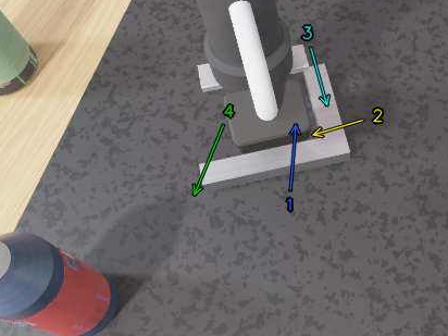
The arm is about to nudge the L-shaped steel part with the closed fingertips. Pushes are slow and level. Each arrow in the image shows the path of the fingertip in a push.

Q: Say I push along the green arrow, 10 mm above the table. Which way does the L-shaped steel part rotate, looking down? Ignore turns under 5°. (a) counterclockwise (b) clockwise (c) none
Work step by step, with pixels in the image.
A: The push goes from (223, 125) to (194, 194).
In the image, it goes mostly down.
The center of mass is at (294, 139).
The push's line passes left of the center of mass.
Pushing down, left of the center of mass, turns it counterclockwise.
Answer: a
